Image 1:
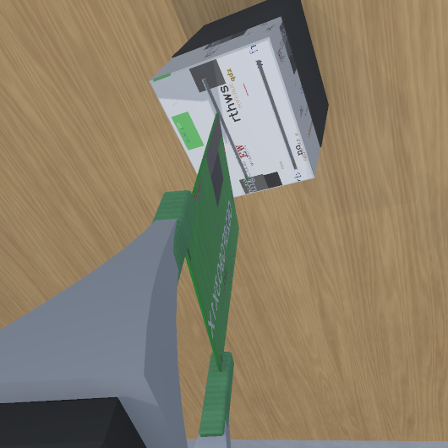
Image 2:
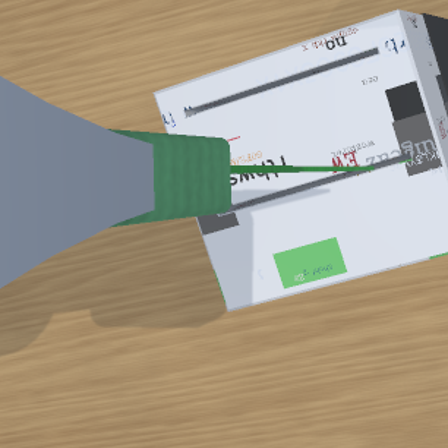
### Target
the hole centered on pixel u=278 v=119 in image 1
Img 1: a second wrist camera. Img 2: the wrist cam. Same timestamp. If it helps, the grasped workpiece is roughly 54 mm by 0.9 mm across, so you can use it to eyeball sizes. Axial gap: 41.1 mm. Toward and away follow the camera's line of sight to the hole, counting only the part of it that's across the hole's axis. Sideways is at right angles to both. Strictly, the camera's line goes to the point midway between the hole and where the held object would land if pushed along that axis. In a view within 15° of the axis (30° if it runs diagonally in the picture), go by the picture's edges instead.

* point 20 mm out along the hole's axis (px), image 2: [247, 87]
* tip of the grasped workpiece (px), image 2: [246, 171]
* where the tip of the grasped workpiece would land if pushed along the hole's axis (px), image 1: [247, 134]
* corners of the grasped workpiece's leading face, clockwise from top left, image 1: [216, 116], [219, 116], [238, 225], [236, 225]

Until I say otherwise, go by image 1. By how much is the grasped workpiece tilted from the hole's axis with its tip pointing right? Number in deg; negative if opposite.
-7

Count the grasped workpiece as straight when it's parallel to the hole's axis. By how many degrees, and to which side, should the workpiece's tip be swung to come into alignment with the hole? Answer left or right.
7 degrees, right
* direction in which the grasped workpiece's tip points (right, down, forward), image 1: [0.00, -0.67, 0.74]
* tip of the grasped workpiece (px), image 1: [228, 175]
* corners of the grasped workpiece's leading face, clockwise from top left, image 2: [134, 172], [367, 166], [367, 170], [134, 176]
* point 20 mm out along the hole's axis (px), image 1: [271, 137]
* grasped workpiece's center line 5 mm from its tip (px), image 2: [235, 171]
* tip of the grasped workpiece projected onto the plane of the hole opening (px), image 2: [309, 146]

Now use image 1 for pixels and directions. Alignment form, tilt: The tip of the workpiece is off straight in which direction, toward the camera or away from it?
The tip is off straight by 6° away from the camera.

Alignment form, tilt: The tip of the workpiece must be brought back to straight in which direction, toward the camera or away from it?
The tip must be brought back 6° toward the camera.

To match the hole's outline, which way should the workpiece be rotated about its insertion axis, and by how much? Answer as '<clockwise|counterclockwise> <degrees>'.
counterclockwise 14

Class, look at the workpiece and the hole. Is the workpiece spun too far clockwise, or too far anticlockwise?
clockwise
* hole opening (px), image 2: [278, 83]

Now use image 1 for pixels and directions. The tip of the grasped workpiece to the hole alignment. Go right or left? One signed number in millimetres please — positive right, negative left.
11.1

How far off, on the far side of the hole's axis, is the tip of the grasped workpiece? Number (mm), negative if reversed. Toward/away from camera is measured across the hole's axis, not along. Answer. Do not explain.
14.0

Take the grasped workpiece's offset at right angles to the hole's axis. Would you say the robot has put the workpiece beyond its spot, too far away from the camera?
Yes
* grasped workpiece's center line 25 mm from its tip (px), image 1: [223, 205]

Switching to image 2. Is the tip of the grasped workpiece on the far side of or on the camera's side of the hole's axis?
camera's side
